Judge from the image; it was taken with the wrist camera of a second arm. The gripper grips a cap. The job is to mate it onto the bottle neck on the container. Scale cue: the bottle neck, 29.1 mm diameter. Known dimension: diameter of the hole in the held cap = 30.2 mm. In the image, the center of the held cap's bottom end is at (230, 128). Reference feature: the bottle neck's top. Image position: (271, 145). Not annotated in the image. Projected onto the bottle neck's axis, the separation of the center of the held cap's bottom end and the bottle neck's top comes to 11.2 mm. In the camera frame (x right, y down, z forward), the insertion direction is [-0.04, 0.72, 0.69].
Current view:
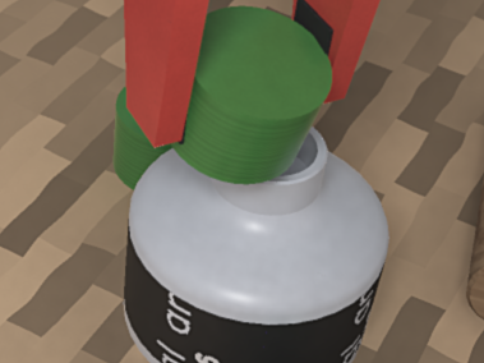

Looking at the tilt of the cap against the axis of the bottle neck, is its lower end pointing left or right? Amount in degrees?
left, 10°
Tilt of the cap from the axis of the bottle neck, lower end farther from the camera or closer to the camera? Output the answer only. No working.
farther
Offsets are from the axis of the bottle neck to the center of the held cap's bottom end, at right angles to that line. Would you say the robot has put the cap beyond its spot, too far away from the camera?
No
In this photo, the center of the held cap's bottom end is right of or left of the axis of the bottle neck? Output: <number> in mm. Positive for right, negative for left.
-11
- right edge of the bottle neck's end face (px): (325, 153)
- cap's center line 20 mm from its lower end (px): (253, 73)
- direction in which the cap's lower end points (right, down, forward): [-0.18, 0.58, 0.80]
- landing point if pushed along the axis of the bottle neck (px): (226, 162)
